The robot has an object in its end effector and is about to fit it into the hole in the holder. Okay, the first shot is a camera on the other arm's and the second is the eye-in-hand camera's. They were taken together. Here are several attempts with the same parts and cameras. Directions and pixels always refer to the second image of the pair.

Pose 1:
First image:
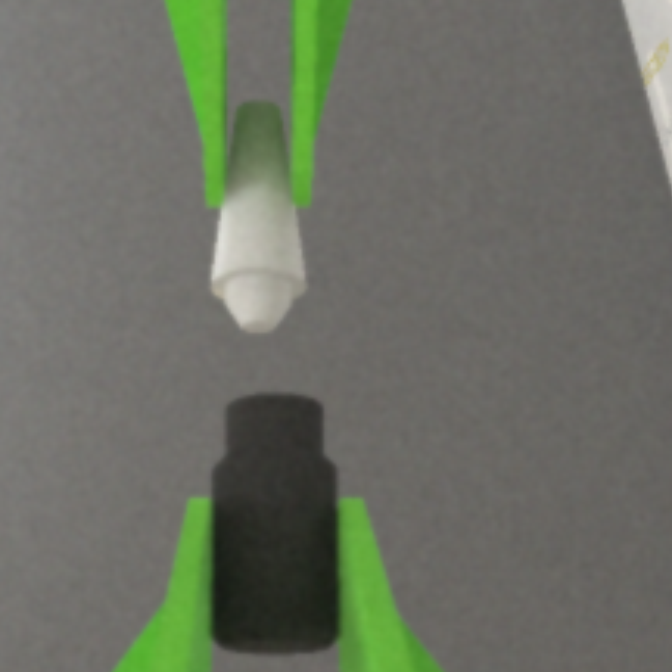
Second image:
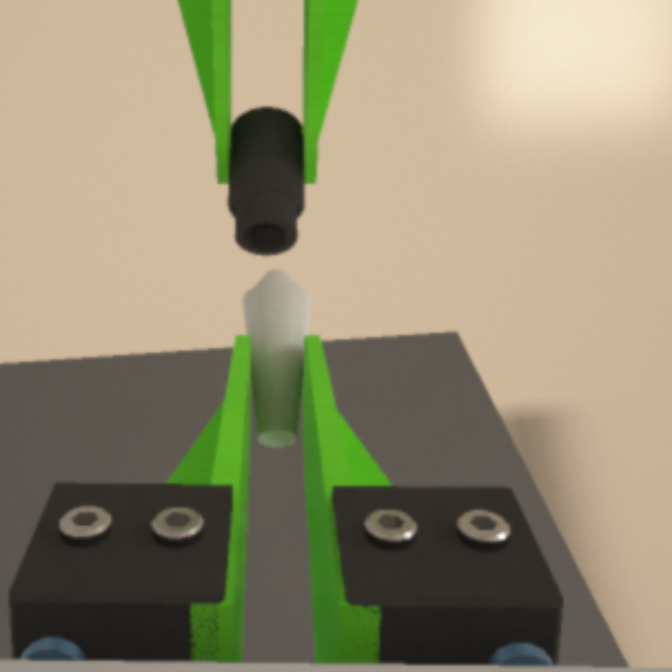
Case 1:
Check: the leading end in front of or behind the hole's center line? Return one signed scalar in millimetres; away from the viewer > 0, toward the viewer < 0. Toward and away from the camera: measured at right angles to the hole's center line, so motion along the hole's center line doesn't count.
-1.7

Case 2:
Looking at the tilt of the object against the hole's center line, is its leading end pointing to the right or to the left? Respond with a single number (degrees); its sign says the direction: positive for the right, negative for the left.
0

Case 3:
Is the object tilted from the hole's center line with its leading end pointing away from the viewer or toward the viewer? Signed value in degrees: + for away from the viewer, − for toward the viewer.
0

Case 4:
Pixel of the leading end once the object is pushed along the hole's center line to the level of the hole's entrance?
[276, 231]

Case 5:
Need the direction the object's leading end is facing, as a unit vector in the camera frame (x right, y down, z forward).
[0.01, -0.76, 0.65]

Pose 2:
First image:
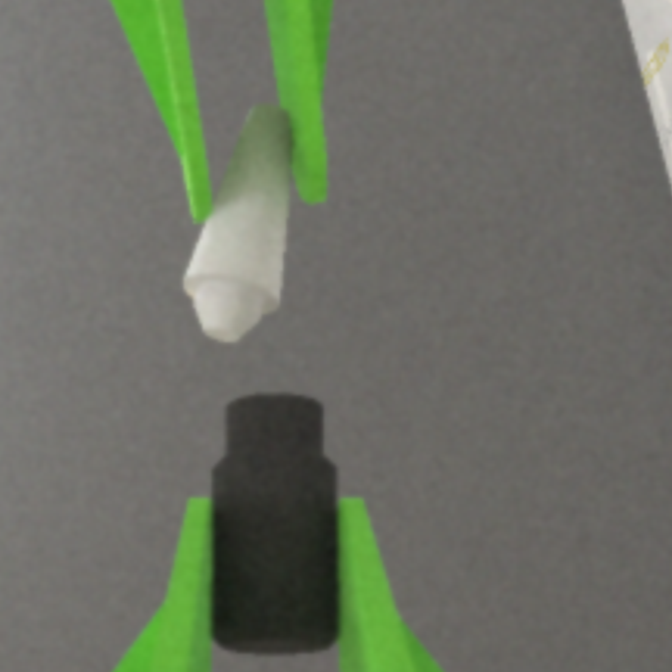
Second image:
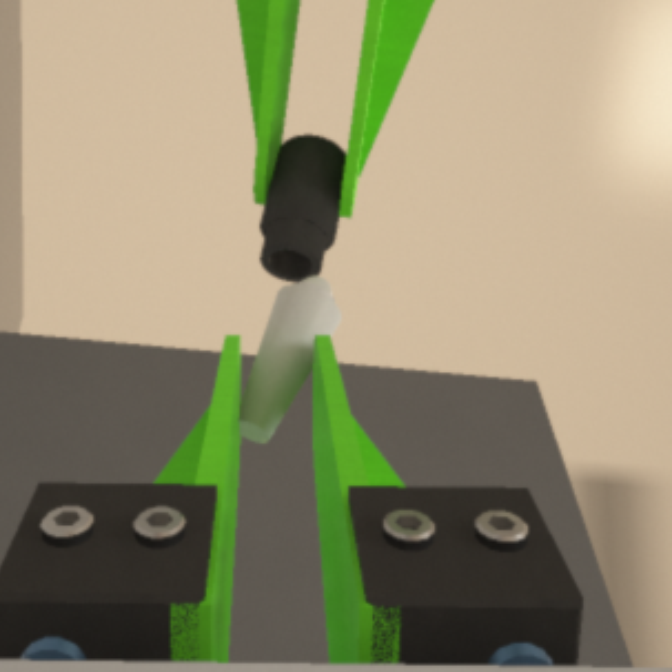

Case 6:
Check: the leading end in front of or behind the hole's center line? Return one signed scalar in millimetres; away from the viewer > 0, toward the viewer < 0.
-6.0

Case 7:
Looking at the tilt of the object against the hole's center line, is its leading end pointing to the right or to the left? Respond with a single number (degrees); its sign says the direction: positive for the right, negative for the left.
12

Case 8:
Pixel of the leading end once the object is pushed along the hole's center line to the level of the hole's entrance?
[325, 250]

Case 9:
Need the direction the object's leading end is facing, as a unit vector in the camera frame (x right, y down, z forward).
[0.39, -0.69, 0.61]

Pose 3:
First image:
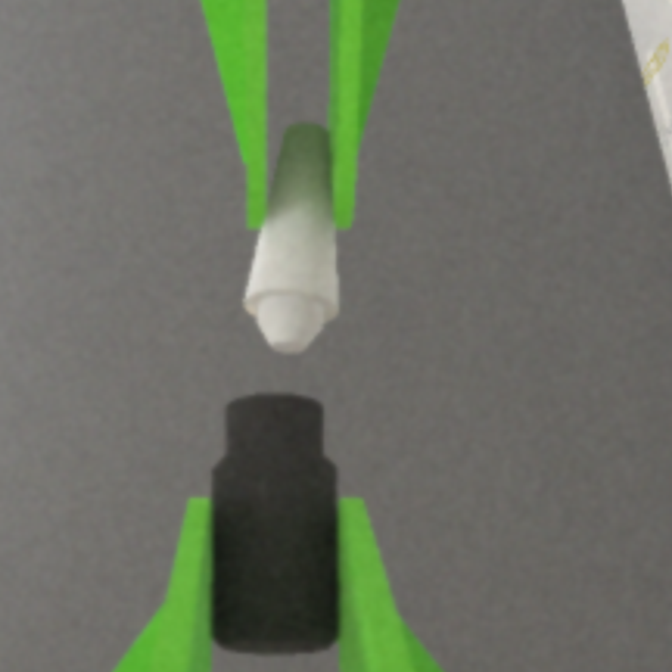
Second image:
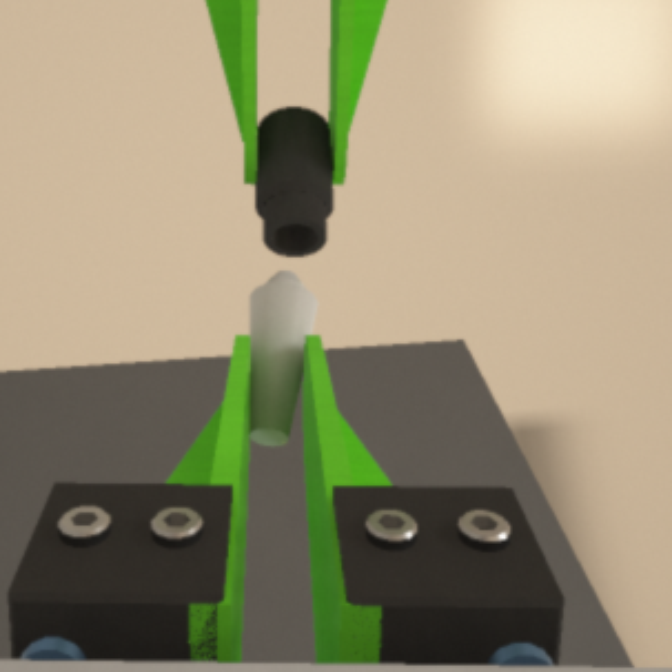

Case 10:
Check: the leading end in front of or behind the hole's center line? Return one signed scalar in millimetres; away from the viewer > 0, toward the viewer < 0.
0.6

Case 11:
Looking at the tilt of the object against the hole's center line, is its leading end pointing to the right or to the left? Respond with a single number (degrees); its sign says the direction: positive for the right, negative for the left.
5

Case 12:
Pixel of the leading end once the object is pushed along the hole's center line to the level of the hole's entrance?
[285, 240]

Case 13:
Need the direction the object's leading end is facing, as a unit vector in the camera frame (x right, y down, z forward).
[0.10, -0.75, 0.65]

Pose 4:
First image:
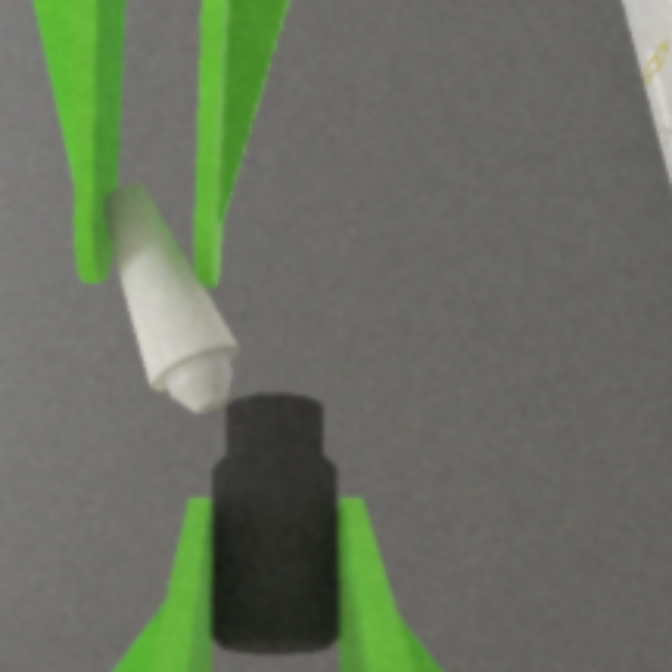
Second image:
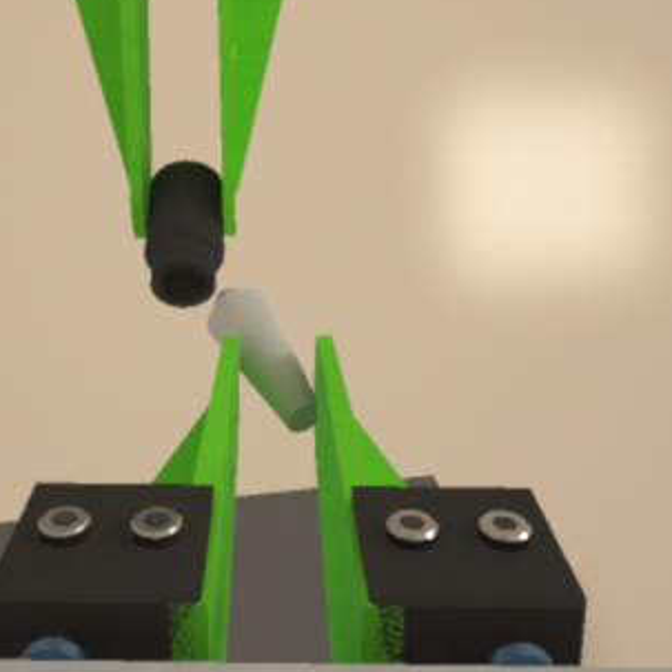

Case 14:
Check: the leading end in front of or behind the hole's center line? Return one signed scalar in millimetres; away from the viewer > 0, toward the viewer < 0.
1.8

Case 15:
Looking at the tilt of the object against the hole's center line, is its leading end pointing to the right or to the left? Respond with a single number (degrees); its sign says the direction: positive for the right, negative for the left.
-23

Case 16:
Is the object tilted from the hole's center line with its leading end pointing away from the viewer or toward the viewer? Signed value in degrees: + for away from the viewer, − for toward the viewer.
5

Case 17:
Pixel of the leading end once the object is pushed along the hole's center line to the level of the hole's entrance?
[226, 292]

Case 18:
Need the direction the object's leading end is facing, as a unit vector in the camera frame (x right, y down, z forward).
[-0.43, -0.52, 0.74]

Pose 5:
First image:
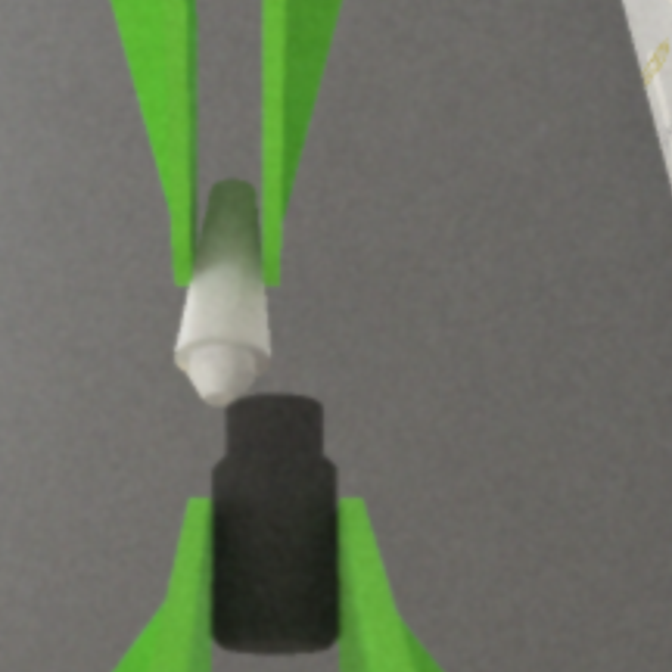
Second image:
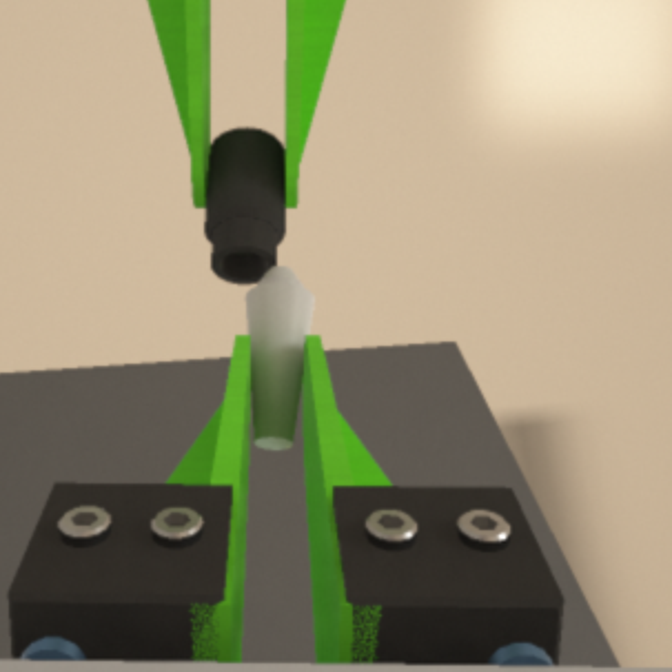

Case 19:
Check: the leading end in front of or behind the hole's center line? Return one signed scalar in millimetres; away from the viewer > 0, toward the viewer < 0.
-0.1

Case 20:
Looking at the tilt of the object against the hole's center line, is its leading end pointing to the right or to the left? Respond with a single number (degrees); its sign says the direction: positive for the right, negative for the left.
2

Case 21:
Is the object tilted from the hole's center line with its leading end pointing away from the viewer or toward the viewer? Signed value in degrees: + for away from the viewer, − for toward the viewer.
-7

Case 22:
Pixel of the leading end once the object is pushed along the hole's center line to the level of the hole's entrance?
[281, 266]

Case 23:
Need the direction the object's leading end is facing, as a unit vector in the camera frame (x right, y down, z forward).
[0.05, -0.83, 0.56]

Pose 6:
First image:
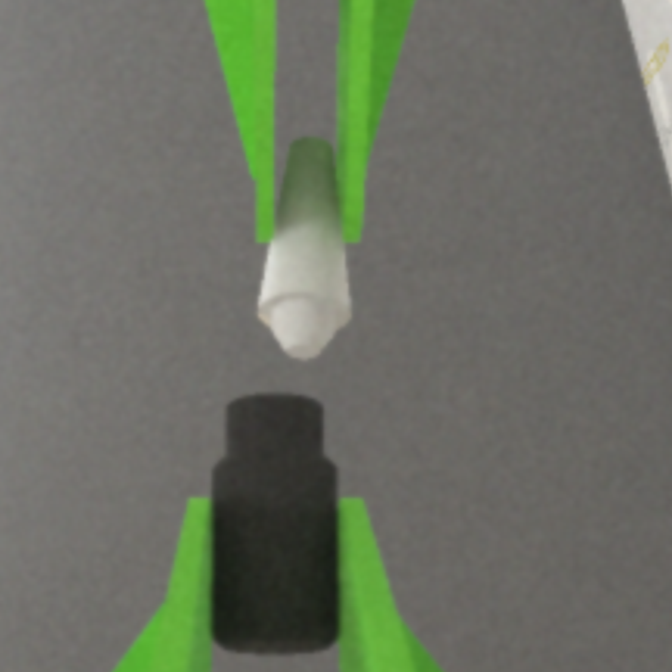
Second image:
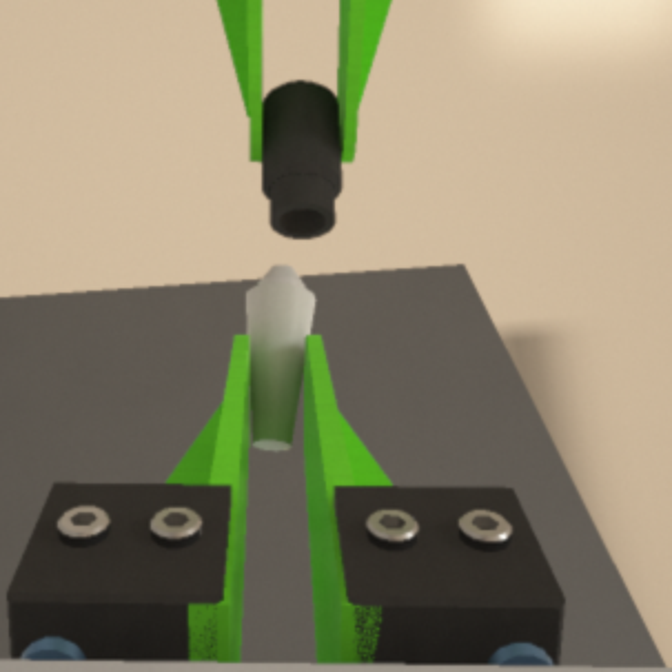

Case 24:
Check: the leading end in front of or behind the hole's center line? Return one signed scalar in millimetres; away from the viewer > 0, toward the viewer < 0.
2.4

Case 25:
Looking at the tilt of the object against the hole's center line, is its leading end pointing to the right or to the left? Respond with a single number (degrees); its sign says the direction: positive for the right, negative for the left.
3

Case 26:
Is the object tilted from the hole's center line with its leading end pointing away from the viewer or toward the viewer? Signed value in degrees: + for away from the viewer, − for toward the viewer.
-5

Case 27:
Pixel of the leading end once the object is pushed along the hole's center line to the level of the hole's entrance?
[282, 229]

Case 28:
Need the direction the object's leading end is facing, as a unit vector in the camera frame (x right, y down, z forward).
[0.06, -0.86, 0.51]
